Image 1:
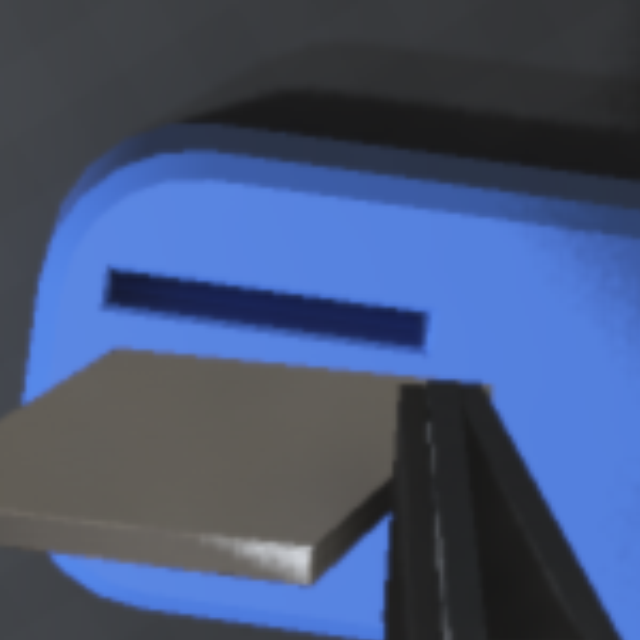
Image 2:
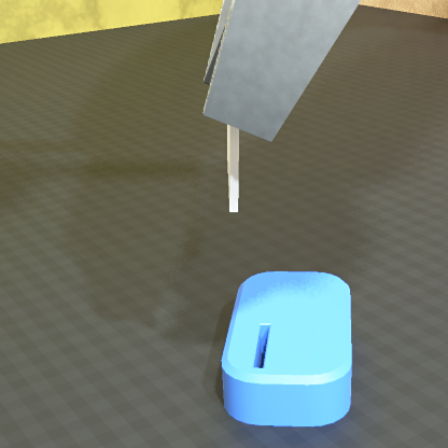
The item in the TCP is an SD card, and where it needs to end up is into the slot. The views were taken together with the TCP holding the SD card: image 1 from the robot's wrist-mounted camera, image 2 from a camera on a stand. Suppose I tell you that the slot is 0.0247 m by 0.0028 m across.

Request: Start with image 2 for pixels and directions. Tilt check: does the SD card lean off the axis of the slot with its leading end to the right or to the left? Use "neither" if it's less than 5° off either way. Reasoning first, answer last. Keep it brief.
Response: Leading end at [232, 181]
10 mm back along its center line: [232, 150]
If it were straight, that would be at [230, 144]
The difference has a component of 1.8 px to the right
At about 3.94 px/mm, that's 1.8 / 3.94 = 0.5 mm
Its rear end leans asin(0.5 / 10) = 3° that way, so its leading end points to the left
Answer: neither

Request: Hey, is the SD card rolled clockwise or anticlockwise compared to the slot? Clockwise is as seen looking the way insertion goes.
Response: anticlockwise

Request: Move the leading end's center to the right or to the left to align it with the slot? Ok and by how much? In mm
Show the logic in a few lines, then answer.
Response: Leading end at [232, 181], slot at [261, 344]
Gap along the axis ≈ 49.1 mm
Pushed straight in, it lands at [239, 343]
Its miss has a component of 21.9 px to the left
Scale that way ≈ 3.46 px/mm
Offset = 21.9 / 3.46 = 6.3 mm
Answer: right, 6.3 mm

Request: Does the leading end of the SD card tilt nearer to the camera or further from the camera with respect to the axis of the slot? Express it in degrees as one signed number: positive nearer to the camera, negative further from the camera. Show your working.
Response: If it were straight, the SD card would be seen about 71° from end-on
It's seen about 50° from end-on
Its rear end leans 71 - 50 = 21° nearer to the camera, so its leading end points further from the camera
Answer: -21

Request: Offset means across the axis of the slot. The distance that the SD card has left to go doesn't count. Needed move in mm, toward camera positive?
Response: 0.8 mm
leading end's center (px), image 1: [299, 381]
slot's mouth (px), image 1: [268, 310]
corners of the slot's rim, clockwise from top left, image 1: [111, 270], [431, 314], [425, 349], [106, 305]
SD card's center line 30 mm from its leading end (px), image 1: [104, 528]
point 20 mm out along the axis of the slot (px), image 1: [272, 370]
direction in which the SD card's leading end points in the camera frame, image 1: [0.43, -0.36, 0.82]
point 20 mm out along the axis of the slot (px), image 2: [259, 282]
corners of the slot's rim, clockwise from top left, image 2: [260, 323], [269, 323], [263, 367], [252, 367]
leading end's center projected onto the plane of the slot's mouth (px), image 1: [283, 227]
